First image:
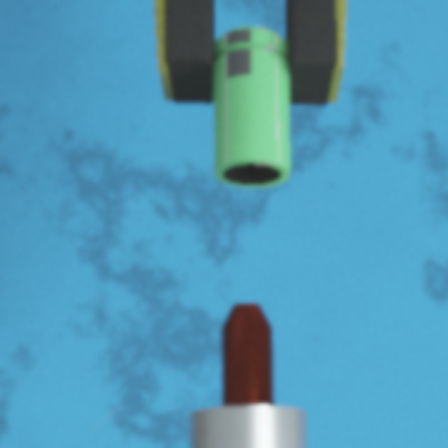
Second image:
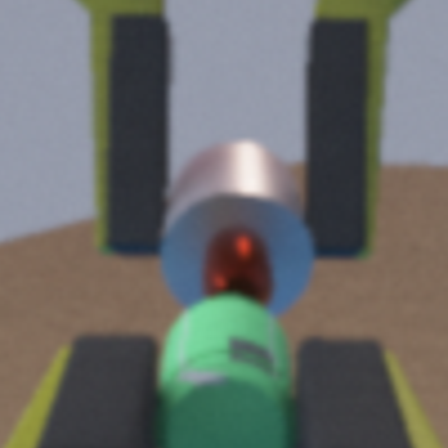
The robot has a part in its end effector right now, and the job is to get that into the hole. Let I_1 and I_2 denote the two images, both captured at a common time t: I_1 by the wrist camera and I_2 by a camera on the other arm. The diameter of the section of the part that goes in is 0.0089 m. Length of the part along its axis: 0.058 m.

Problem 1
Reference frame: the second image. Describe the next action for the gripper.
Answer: Move the part 1 mm to the left and 1 mm away from the viewer. Then guide it straight in.

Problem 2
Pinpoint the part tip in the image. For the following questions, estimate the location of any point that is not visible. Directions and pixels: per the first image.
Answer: (246, 305)

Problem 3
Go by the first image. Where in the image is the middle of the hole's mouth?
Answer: (252, 174)

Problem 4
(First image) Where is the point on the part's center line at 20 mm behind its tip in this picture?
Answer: (248, 422)

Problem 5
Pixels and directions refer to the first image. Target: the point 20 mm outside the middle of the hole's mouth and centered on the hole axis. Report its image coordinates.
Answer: (253, 287)

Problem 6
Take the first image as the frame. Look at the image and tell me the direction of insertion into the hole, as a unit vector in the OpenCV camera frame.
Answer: [-0.01, -1.00, 0.09]

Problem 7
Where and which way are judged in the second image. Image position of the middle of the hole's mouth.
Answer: (227, 358)

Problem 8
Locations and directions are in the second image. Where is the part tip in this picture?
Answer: (238, 294)

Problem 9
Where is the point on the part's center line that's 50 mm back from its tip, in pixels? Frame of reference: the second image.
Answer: (235, 210)

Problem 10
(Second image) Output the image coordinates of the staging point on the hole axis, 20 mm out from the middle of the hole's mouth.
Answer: (228, 309)

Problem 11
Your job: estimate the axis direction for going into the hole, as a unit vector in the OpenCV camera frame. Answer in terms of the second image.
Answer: [0.00, 0.23, -0.97]

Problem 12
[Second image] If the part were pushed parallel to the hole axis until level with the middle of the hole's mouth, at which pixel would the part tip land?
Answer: (239, 349)

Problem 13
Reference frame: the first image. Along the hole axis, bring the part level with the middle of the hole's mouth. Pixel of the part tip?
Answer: (245, 172)

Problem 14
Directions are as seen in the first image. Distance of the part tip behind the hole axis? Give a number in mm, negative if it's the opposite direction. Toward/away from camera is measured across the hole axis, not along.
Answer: -1

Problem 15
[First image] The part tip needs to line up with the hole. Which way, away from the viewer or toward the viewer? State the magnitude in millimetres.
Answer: away, 1 mm
